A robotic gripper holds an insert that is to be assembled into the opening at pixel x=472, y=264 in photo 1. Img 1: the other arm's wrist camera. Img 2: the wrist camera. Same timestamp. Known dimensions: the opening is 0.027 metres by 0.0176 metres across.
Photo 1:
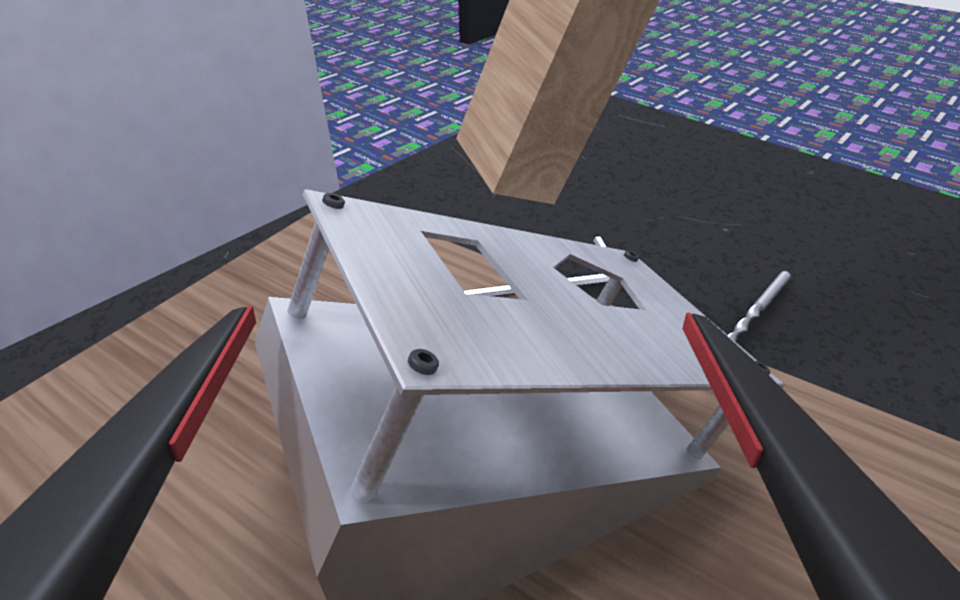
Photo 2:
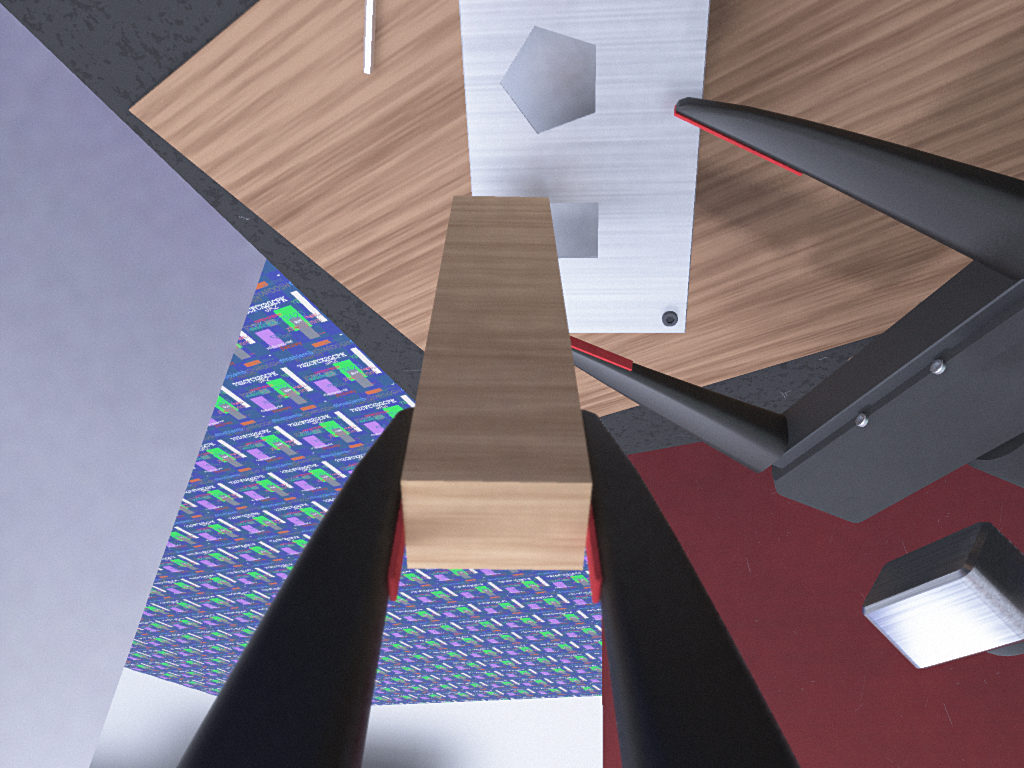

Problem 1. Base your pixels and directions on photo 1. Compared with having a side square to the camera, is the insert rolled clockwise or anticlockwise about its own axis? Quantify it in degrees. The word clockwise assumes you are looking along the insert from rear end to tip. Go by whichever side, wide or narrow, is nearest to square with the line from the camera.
32.7° anticlockwise

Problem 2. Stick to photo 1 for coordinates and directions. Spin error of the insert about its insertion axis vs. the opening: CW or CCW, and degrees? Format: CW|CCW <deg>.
CW 4.0

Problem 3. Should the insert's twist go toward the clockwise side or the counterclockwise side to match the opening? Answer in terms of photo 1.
counterclockwise

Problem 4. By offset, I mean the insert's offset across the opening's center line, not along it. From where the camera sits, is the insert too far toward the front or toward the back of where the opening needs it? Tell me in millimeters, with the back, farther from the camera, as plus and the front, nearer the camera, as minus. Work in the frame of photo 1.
+16.3 mm

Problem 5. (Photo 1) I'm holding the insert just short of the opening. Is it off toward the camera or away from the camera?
It's off away from the camera.

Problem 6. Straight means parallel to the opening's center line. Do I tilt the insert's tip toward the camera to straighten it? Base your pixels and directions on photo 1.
Yes.
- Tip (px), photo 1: [503, 170]
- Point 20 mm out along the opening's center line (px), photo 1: [507, 190]
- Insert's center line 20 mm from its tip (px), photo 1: [537, 95]
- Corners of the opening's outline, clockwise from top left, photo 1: [420, 230], [478, 240], [528, 300], [465, 293]
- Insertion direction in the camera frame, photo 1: [-0.40, 0.81, 0.42]
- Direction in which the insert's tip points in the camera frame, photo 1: [-0.37, 0.76, 0.53]
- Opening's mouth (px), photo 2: [554, 231]
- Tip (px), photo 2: [500, 225]
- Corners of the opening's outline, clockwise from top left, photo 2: [510, 204], [598, 202], [597, 257], [513, 258]
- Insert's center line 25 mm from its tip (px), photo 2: [500, 260]
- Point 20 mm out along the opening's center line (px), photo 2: [552, 251]
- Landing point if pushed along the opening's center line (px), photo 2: [507, 207]
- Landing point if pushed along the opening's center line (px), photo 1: [472, 237]
